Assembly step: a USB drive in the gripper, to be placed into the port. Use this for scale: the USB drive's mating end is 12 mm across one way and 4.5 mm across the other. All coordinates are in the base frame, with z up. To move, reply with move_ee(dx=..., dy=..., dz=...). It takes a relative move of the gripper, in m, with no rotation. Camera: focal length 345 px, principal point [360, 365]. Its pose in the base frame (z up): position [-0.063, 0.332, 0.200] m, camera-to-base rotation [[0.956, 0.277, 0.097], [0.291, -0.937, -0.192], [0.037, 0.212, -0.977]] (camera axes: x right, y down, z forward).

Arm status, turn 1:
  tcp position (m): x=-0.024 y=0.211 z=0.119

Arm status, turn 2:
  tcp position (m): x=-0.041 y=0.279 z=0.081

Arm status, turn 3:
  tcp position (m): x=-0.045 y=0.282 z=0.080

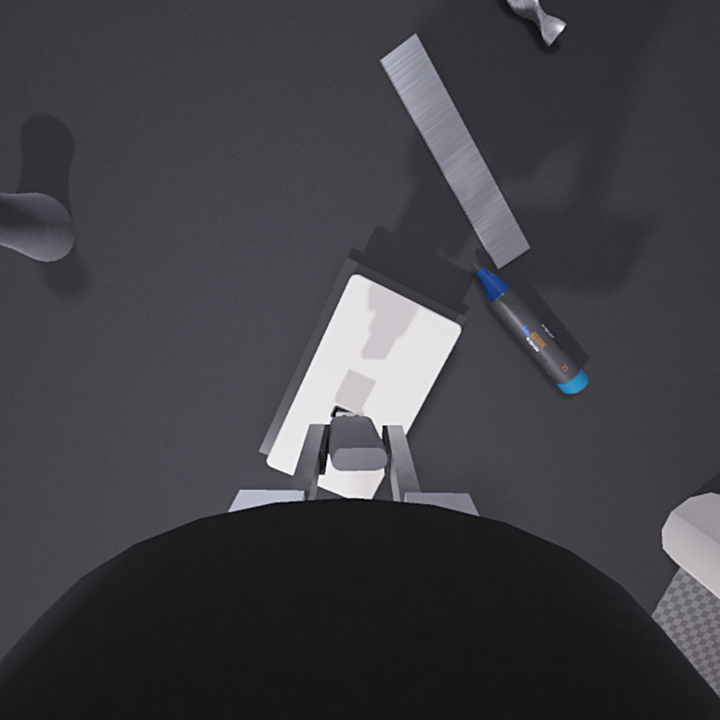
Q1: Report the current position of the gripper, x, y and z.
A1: x=-0.045 y=0.282 z=0.080

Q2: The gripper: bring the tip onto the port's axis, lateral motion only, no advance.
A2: move_ee(dx=-0.001, dy=-0.004, dz=0.000)

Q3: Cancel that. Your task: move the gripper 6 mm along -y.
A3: move_ee(dx=0.000, dy=-0.006, dz=0.000)
